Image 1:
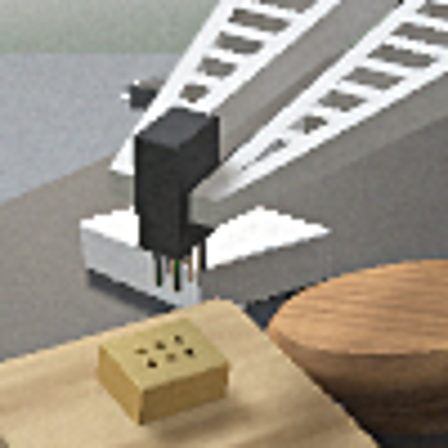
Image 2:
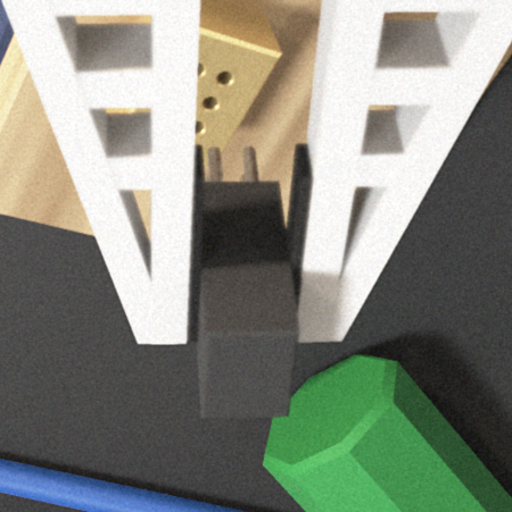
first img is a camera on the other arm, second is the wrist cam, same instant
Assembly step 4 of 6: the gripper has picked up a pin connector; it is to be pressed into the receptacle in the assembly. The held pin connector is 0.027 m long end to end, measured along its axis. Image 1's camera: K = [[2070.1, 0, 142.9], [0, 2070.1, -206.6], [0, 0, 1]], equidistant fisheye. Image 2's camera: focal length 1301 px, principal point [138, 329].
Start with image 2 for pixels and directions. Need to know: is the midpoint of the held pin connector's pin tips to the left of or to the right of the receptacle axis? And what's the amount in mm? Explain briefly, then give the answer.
Tip at [229, 178], receptacle at [196, 100]
Gap along the axis ≈ 15.0 mm
Pushed straight in, it lands at [201, 93]
Its miss has a component of 6.4 px to the right
Scale that way ≈ 9.1 px/mm
Offset = 6.4 / 9.1 = 0.7 mm
Answer: 0.7 mm right
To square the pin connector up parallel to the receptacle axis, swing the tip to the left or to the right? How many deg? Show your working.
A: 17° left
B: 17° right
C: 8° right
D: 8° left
Tip at [229, 178]
20 mm back along its center line: [243, 319]
If it were straight, that would be at [275, 315]
The difference has a component of 31.5 px to the left
At about 10.94 px/mm, that's 31.5 / 10.94 = 2.9 mm
Its back end leans asin(2.9 / 20) = 8° that way, so its tip points to the right
Answer: D
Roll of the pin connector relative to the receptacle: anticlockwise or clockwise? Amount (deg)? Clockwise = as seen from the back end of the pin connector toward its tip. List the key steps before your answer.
Across its tip, its midline runs from [207, 178] to [251, 178]
Matched to the receptacle, that would run from [210, 171] to [248, 185]
So it's rolled about 25° anticlockwise
Answer: 25° anticlockwise
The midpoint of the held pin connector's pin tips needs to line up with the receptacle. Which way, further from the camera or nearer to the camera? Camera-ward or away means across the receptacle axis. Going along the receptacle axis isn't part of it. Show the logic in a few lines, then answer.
Image 2: tip at [229, 178], receptacle at [196, 100]
Image 1: tip at [180, 276], receptacle at [165, 351]
Let g be the gap along the axis, d the offset away from image 2's camera, and s the offset to the right in image 2
s ≈ 0.7 mm
In image 2 it looks 8.6 mm out along the axis: 0.61 g + 0.79 d = 8.6
In image 1 it looks 12.0 mm out along the axis: 0.78 g - 0.62 d - 0.13 s = 12.0
Solving: g = 15.0 mm, d = -0.7 mm
Answer: further
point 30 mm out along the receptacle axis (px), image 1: [185, 199]
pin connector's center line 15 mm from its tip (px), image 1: [177, 194]
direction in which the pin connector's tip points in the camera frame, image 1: [0.04, 0.94, 0.34]
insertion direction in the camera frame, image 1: [-0.09, 0.91, 0.40]
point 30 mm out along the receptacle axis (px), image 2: [257, 285]
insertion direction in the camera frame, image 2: [-0.16, -0.71, 0.69]
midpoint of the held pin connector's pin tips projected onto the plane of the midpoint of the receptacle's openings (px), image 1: [171, 349]
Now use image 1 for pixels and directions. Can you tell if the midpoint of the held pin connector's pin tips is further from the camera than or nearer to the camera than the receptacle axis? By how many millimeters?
0.5 mm further
